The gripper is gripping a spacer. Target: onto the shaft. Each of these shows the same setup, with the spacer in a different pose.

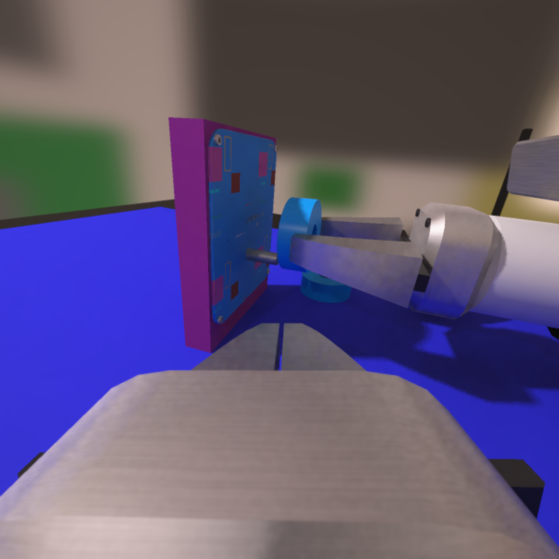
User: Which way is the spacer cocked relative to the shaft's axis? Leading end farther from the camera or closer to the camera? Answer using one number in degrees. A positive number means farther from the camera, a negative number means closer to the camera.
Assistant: 1.7

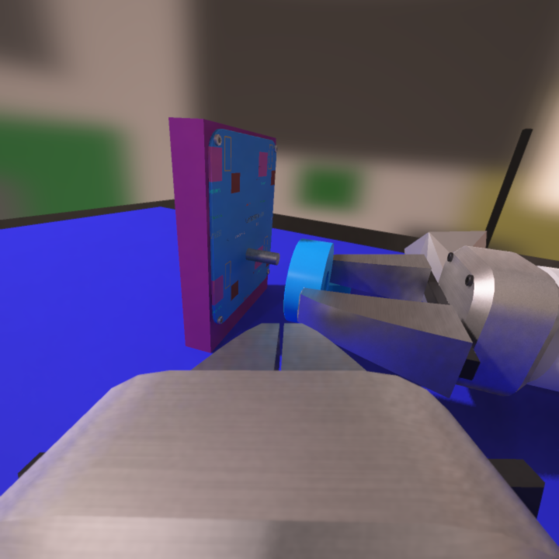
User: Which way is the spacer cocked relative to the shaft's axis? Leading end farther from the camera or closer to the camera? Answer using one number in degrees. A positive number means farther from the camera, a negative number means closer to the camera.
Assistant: 0.0

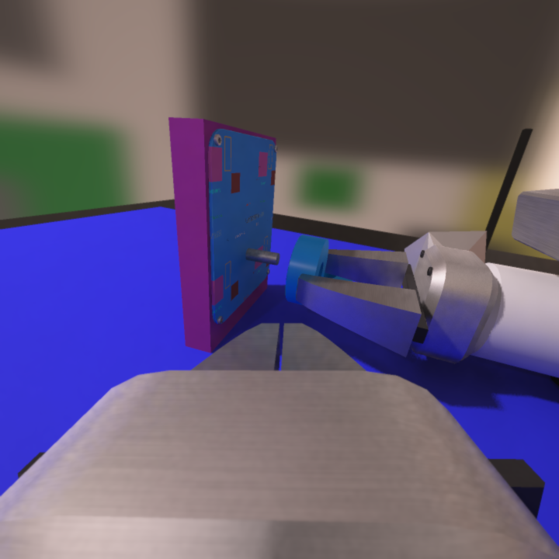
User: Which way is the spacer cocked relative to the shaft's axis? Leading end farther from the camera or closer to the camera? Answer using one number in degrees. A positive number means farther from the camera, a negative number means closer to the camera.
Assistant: 0.8

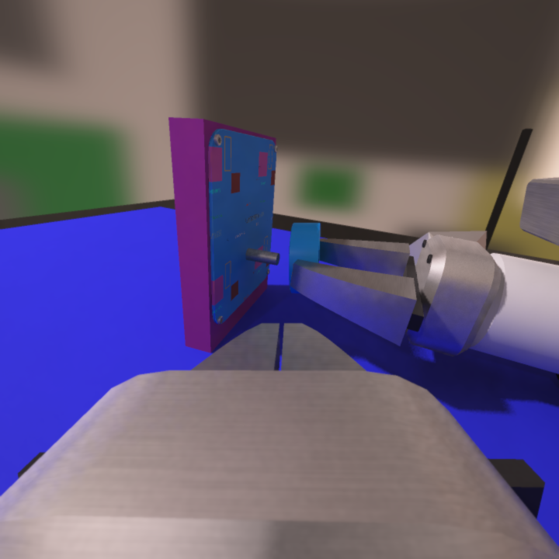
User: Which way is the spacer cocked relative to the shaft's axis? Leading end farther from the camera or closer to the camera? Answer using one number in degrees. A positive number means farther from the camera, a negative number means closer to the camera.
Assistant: -5.9

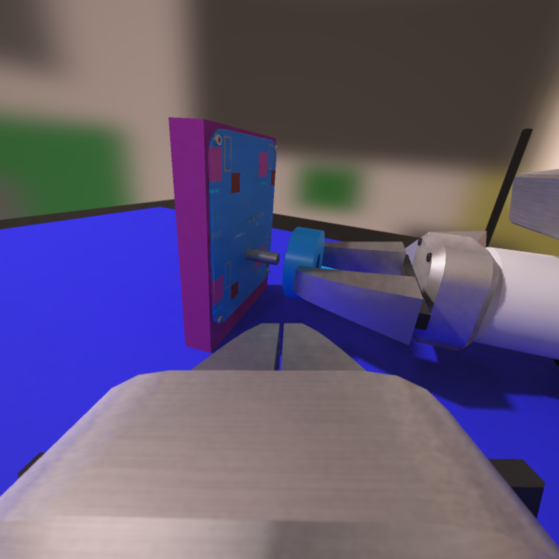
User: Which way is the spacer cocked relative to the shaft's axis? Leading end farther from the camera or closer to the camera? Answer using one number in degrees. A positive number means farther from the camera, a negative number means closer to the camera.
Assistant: 0.0

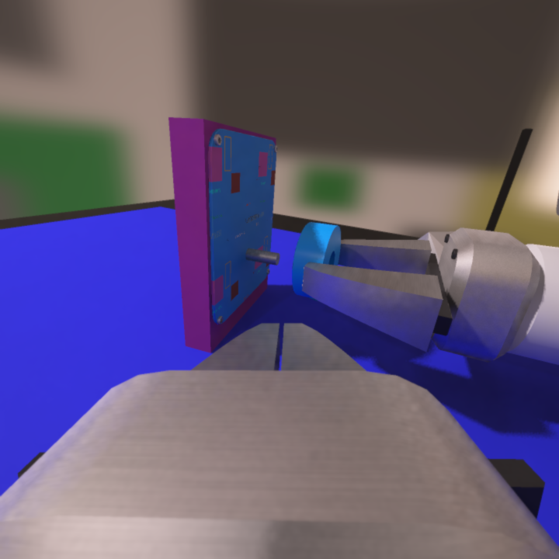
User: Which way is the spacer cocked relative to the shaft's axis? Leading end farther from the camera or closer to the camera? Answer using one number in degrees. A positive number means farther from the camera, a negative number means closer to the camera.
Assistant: 6.4

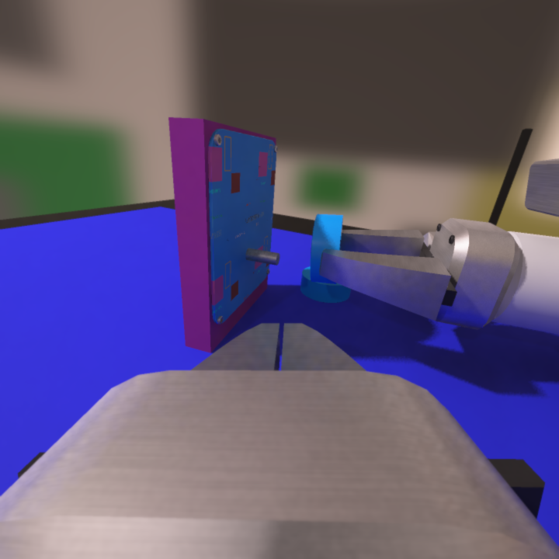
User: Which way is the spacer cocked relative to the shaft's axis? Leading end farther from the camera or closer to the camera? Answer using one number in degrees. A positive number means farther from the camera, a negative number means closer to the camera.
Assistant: -2.5

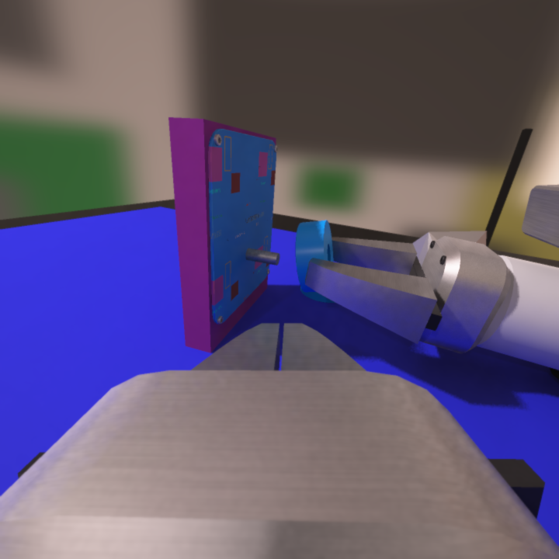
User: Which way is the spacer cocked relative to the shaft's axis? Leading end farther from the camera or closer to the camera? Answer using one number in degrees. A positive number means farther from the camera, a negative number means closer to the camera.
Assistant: 2.5
